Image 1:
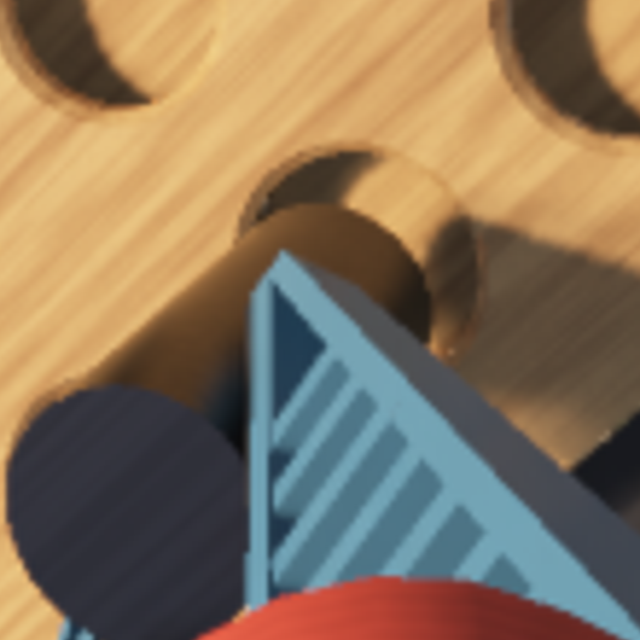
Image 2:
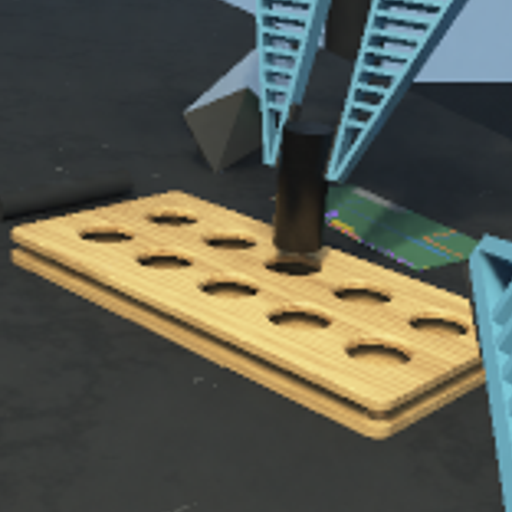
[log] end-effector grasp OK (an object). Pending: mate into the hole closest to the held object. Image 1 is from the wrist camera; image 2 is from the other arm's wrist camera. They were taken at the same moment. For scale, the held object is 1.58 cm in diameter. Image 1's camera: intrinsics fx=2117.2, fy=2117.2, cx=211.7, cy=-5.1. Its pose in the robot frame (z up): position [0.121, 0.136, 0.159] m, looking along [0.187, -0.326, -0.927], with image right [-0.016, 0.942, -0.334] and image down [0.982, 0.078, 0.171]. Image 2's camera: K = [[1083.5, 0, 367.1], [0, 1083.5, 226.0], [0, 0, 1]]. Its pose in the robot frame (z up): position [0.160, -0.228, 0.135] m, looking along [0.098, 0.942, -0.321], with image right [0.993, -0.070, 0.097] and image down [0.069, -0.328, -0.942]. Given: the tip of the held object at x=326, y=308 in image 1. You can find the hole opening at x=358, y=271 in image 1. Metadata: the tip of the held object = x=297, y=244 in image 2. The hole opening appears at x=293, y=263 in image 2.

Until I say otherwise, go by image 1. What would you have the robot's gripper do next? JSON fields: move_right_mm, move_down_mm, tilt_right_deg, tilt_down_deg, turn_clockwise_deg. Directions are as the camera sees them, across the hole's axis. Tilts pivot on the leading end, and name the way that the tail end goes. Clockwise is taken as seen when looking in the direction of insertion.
{"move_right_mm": 0.5, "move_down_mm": -0.8, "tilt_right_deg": 0, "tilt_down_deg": 0, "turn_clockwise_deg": 0}
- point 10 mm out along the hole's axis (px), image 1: x=320, y=312
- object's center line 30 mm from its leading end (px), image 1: x=183, y=464
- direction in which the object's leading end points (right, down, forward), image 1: [0.34, -0.17, 0.93]
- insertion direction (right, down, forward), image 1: [0.33, -0.17, 0.93]
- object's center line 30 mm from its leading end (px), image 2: x=305, y=153
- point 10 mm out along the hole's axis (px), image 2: x=295, y=234
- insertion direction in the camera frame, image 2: [-0.10, 0.94, 0.32]
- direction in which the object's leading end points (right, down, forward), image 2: [-0.10, 0.94, 0.32]
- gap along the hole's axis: 6.8 mm
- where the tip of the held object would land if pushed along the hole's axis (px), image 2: x=296, y=264
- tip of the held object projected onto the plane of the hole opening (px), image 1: x=352, y=280
